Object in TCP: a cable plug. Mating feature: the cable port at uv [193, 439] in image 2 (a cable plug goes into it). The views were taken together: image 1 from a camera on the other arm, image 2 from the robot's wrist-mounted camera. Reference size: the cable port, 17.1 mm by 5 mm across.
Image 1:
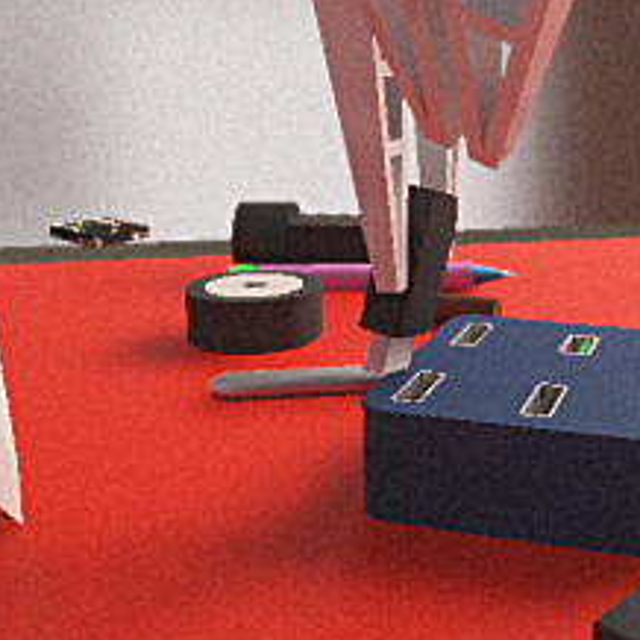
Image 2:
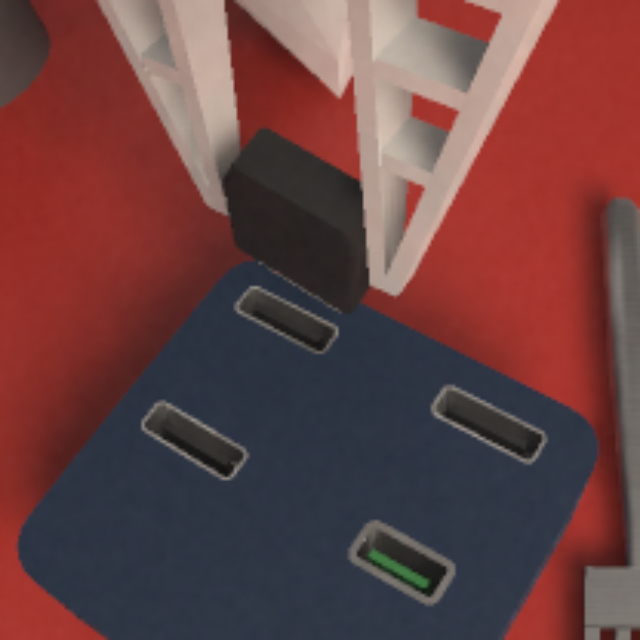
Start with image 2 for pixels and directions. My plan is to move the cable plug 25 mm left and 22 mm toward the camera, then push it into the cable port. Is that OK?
No. Swing the cable plug's top 17° away from the camera, pivoting on its lower end. Then make that move, and slide it straight in.
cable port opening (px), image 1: [544, 399]
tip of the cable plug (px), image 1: [385, 368]
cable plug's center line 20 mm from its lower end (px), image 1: [409, 273]
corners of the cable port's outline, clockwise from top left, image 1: [541, 384], [565, 386], [547, 416], [522, 413]
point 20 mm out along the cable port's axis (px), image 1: [547, 300]
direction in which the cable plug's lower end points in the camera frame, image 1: [-0.24, 0.97, 0.03]
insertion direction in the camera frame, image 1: [-0.02, 0.98, 0.21]
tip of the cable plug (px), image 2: [305, 276]
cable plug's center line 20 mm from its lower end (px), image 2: [304, 230]
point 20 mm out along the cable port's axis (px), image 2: [164, 376]
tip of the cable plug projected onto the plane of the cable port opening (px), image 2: [307, 287]
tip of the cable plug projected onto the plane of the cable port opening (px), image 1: [385, 383]
